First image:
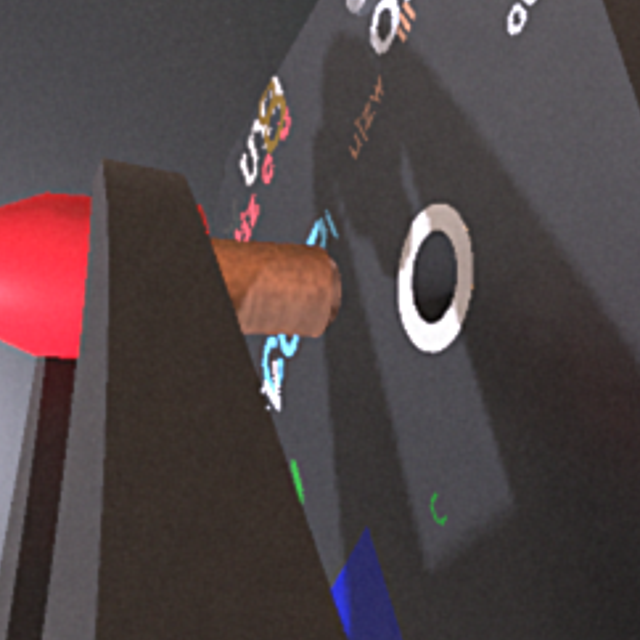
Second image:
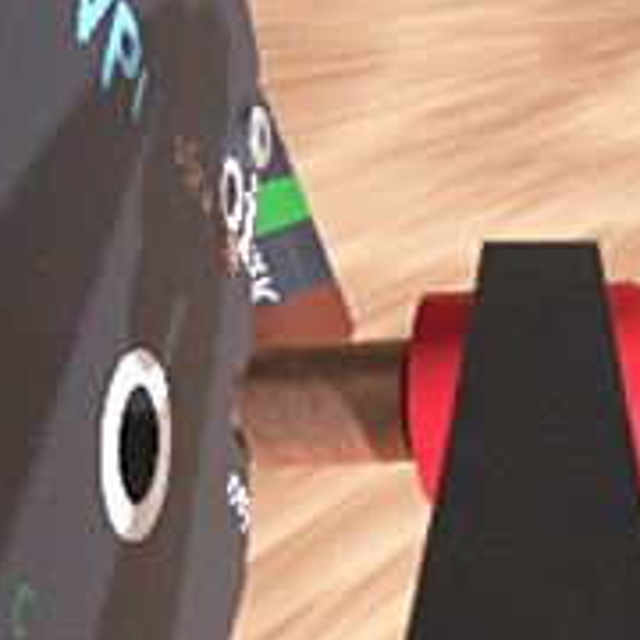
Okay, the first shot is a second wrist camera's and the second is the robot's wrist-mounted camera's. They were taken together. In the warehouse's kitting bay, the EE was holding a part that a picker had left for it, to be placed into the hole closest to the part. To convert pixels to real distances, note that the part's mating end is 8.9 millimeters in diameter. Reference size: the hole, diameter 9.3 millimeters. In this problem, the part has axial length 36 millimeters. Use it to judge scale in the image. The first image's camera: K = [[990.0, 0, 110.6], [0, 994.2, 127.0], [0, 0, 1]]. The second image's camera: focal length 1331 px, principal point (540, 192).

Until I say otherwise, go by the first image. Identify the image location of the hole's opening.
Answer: (433, 276)
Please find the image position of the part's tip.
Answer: (329, 291)
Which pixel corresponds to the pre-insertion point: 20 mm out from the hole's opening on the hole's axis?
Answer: (238, 251)
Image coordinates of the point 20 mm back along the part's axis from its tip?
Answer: (130, 278)
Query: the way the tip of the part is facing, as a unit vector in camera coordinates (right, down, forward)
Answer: [0.99, 0.08, 0.13]
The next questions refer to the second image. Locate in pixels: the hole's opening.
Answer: (138, 443)
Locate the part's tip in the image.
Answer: (245, 407)
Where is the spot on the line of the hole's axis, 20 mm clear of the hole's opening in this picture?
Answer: (398, 437)
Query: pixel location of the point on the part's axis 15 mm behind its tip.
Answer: (445, 397)
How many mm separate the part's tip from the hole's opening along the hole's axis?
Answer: 9.2 mm
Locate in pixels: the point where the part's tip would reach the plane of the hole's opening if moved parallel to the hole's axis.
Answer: (122, 410)
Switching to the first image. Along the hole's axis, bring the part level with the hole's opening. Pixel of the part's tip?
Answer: (415, 302)
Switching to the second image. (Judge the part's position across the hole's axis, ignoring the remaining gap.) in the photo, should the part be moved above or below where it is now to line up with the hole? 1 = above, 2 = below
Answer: 2
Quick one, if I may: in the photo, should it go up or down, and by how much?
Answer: Down, 2.5 mm
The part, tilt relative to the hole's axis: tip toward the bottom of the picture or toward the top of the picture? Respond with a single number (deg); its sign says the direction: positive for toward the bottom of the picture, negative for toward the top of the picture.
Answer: +1
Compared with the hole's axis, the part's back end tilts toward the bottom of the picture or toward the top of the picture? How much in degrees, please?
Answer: 1 degree up
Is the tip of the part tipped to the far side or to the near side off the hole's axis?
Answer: far side
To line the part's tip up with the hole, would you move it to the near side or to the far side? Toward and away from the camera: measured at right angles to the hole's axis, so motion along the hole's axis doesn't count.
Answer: far side
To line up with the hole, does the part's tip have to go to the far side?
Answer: yes
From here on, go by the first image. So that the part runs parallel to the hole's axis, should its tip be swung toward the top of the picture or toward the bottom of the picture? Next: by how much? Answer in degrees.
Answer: 3 degrees down
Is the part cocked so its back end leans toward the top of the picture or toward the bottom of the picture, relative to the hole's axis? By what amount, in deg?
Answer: 3 degrees down
